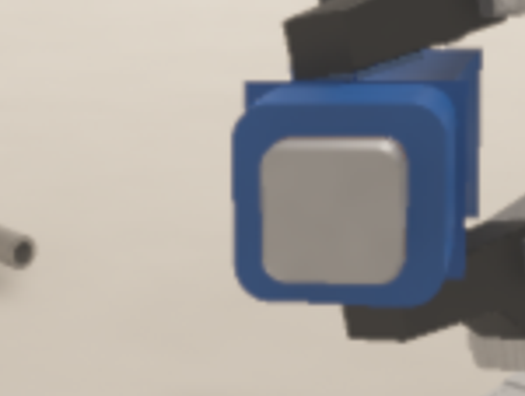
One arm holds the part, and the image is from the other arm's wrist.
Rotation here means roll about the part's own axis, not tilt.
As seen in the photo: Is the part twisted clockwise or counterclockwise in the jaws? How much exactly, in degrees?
11 degrees clockwise
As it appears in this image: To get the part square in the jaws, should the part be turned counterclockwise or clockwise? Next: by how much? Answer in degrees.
11 degrees counterclockwise
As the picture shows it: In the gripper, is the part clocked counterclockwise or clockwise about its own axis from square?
Clockwise
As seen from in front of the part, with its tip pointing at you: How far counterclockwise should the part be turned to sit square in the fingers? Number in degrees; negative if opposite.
+11
